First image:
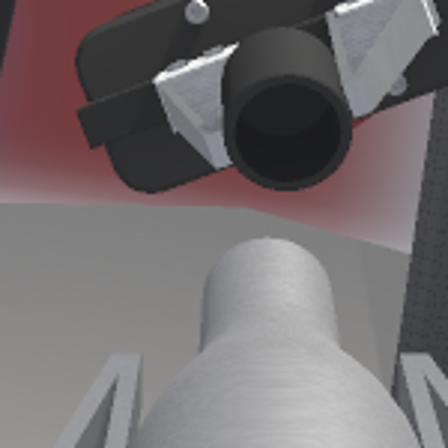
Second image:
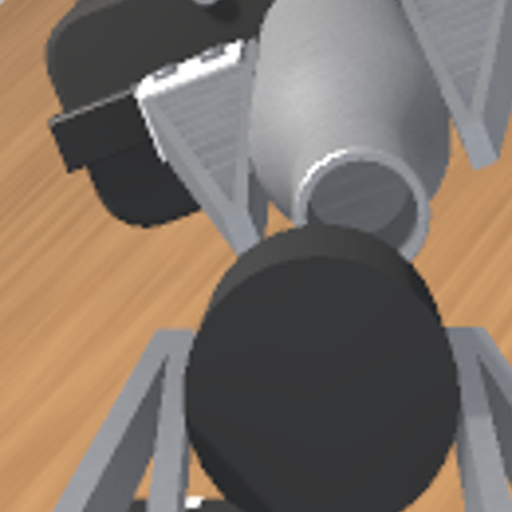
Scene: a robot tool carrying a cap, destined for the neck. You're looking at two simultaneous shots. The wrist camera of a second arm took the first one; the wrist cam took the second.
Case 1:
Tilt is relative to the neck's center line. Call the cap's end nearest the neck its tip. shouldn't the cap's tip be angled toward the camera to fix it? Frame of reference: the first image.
yes
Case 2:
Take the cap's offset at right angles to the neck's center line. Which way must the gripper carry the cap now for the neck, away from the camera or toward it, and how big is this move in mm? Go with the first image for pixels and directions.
Away from the camera, 3 mm.
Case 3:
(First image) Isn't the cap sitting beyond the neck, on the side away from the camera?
No
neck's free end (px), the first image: (267, 298)
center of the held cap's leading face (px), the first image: (288, 133)
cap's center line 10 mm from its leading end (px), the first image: (283, 104)
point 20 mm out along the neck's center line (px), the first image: (264, 228)
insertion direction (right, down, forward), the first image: [0.00, 0.22, -0.98]
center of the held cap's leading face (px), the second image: (322, 345)
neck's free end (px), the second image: (362, 215)
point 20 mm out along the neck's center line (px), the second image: (370, 270)
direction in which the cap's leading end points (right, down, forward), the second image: [0.03, 0.04, 1.00]
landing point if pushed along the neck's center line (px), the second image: (314, 197)
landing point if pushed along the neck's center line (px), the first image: (302, 267)
